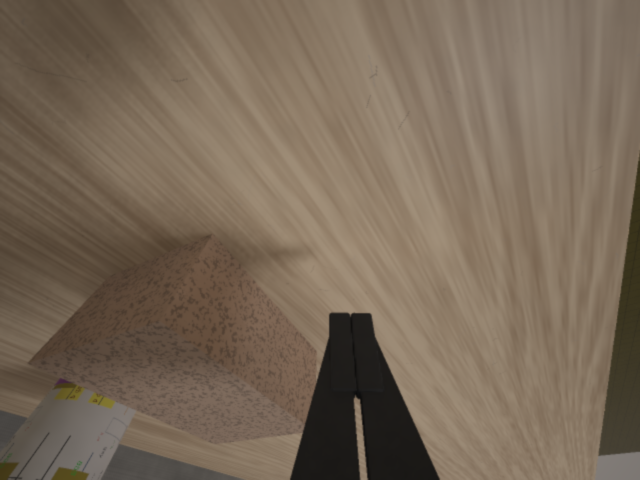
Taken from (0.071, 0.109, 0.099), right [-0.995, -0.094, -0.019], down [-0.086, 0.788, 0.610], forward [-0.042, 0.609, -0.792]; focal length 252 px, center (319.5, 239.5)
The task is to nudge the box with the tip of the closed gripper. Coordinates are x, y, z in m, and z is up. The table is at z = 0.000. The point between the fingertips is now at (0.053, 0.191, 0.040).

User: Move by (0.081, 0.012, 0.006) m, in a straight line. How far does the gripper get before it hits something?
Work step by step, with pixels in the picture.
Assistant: Path of the gripper's tip: (349, 317) to (136, 333)
Height above the table: 0.040 m to 0.045 m
After 0.049 m, a finger hits the box at (194, 346).
Answer: About 0.049 m
